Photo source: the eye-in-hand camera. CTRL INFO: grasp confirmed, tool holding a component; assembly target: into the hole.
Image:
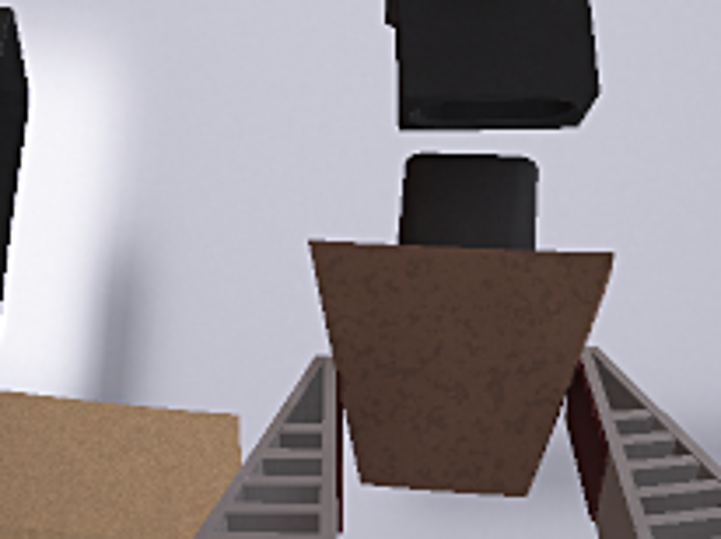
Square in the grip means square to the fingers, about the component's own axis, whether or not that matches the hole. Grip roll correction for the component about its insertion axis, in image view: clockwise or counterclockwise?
clockwise

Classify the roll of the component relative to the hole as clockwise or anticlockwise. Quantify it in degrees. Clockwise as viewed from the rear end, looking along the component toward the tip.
11° anticlockwise

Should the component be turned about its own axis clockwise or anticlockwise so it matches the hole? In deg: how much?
11° clockwise

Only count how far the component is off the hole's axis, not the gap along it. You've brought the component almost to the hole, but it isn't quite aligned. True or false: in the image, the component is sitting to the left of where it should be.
True

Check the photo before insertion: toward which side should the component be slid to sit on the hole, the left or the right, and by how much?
The right, 3.9 mm

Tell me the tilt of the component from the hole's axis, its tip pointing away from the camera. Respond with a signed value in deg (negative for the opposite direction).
+2

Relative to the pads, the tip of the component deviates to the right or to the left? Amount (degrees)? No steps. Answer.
7° right

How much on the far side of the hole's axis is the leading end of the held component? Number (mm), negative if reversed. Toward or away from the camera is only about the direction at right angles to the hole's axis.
+10.1

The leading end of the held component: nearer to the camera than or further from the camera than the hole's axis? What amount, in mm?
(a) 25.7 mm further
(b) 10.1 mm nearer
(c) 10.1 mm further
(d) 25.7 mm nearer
c

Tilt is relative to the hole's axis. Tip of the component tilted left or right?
Right

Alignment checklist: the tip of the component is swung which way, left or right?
right
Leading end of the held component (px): (471, 161)
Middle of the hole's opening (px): (496, 115)
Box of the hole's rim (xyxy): [417, 102, 574, 126]
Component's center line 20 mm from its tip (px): (461, 293)
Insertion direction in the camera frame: [-0.02, -0.91, 0.41]
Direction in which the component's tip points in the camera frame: [0.09, -0.90, 0.43]
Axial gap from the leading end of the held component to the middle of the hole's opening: 3.6 mm
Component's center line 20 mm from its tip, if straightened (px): (478, 294)
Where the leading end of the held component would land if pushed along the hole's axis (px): (470, 138)
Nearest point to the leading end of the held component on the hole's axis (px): (497, 139)
